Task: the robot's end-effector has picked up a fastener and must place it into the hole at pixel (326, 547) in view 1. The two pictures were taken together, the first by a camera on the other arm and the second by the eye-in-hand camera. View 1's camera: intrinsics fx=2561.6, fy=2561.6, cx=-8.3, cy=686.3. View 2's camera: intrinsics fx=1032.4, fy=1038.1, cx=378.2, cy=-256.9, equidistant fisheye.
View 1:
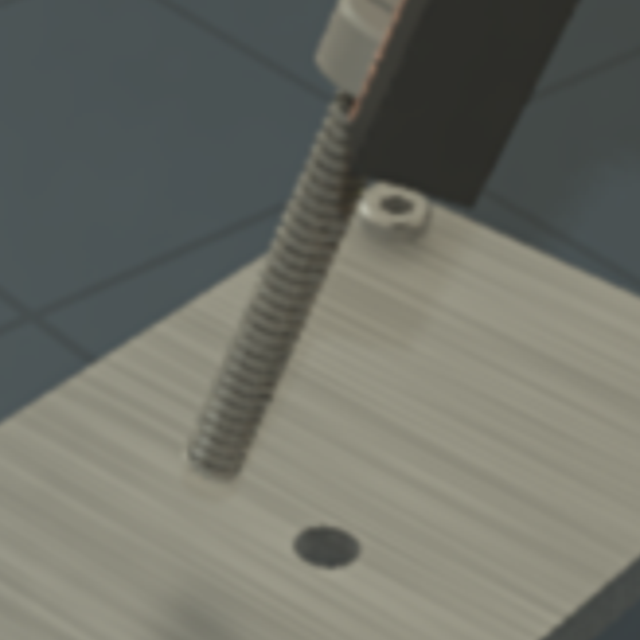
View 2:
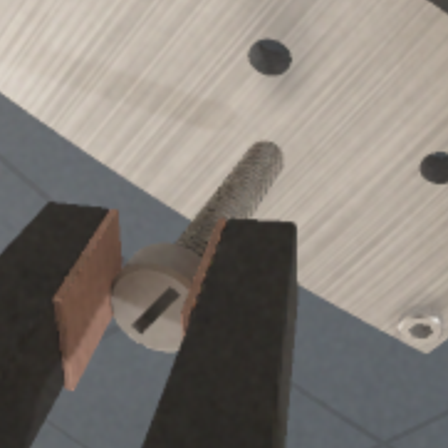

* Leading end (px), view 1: [210, 465]
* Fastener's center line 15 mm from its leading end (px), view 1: [277, 309]
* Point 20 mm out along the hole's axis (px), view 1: [351, 345]
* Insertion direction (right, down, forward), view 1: [-0.01, 0.74, 0.68]
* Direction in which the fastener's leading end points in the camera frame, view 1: [-0.30, 0.74, 0.60]
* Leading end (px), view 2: [266, 157]
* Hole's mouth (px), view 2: [269, 57]
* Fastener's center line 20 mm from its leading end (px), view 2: [219, 223]
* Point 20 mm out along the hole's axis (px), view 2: [241, 154]
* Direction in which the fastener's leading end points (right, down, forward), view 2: [0.15, 0.02, 0.99]
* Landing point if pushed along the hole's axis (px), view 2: [275, 121]
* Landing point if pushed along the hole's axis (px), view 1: [203, 540]

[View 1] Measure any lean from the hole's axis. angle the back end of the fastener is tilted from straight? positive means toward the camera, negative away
-6°

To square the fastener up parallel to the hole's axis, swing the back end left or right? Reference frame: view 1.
Left

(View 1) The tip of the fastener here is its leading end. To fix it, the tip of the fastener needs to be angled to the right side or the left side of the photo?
It needs to be angled to the right side.

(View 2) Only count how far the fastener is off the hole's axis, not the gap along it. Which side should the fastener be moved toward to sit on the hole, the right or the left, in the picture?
left

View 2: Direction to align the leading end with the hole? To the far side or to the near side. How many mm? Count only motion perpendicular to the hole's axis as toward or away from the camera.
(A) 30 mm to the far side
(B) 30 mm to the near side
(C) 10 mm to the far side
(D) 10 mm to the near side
D

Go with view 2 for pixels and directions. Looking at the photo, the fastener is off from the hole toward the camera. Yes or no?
No

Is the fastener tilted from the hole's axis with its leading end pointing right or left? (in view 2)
Right

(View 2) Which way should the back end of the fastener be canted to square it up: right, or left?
It should be canted right.
